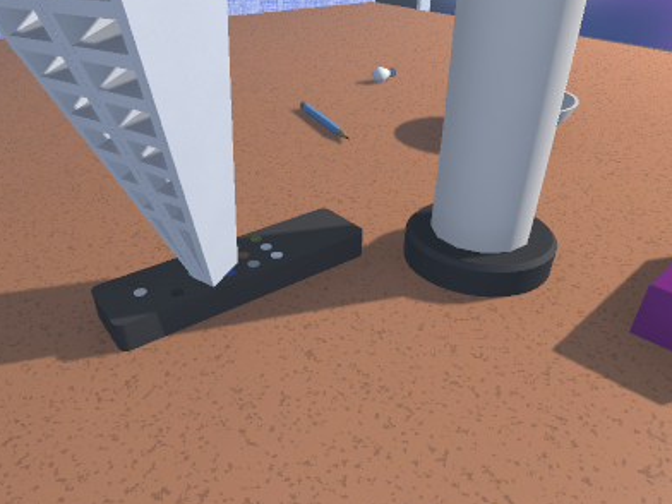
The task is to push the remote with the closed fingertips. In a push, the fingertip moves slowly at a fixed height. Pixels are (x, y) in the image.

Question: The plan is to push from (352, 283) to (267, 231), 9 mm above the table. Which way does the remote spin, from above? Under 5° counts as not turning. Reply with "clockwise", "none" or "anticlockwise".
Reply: anticlockwise
